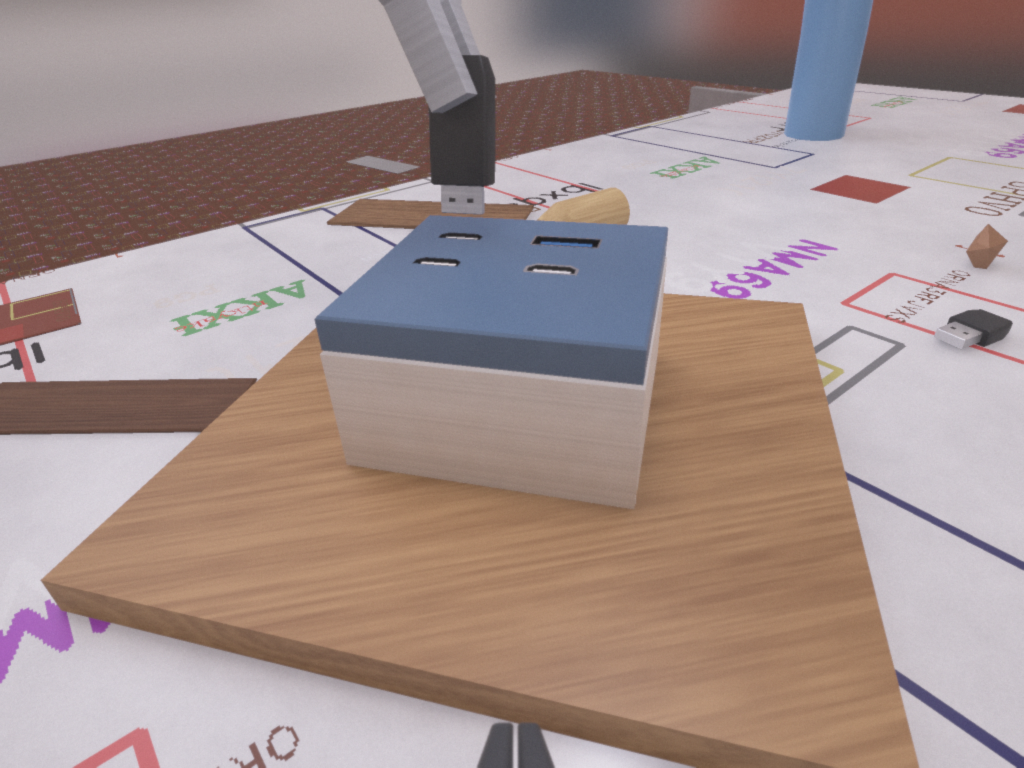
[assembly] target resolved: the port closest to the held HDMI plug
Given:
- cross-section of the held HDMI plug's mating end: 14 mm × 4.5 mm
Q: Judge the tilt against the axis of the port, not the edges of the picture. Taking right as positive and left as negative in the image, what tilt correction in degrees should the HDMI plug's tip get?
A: 4°
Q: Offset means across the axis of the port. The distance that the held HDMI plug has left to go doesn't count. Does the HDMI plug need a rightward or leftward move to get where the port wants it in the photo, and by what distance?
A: Leftward, 1.5 mm
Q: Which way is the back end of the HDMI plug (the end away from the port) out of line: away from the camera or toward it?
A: Away from the camera
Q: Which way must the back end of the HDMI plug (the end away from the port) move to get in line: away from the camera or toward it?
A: Toward it
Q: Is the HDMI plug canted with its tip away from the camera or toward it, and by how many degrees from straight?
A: Tip toward the camera, 11°
